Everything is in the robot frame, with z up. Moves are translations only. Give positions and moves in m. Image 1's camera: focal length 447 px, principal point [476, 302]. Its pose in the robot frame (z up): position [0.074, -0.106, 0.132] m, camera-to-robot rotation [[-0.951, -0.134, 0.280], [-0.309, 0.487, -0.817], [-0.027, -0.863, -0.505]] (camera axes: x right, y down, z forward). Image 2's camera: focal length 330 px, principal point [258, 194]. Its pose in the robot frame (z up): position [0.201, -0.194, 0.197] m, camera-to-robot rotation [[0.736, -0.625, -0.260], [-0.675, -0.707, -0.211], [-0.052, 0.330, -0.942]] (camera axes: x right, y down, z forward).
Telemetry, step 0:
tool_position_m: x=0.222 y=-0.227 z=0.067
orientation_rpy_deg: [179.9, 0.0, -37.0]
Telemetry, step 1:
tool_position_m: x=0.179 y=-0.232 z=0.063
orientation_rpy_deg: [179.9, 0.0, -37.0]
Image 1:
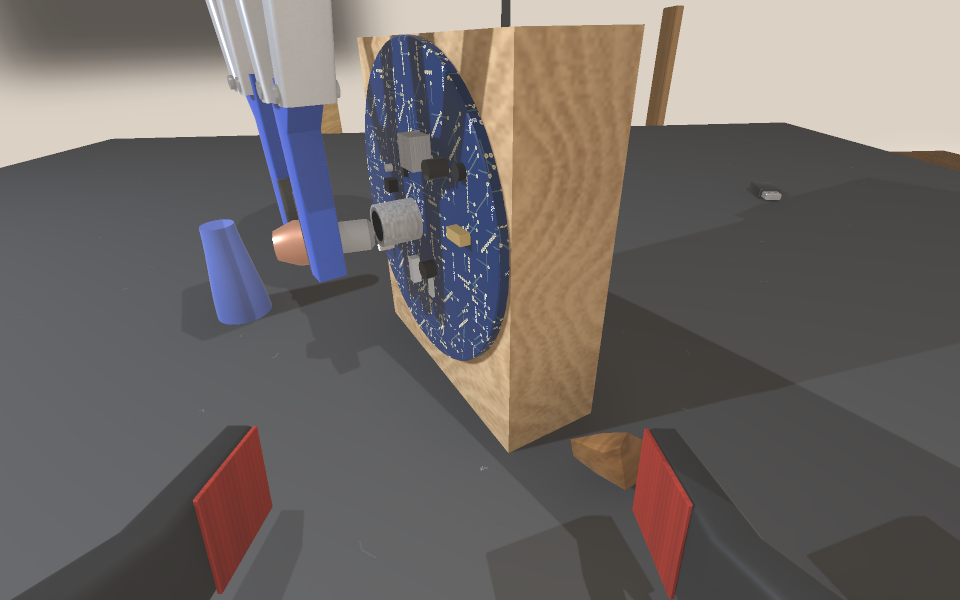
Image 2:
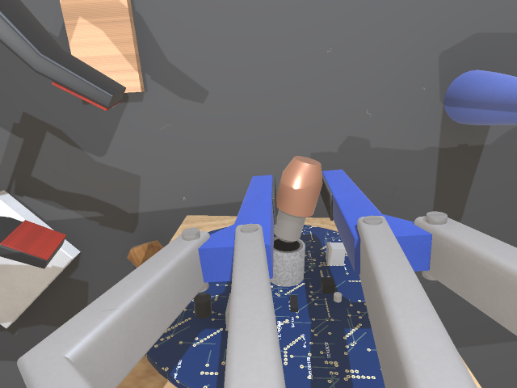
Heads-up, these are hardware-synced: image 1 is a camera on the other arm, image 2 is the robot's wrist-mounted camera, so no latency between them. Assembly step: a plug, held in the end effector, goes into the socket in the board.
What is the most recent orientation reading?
[179.9, 0.0, -37.0]
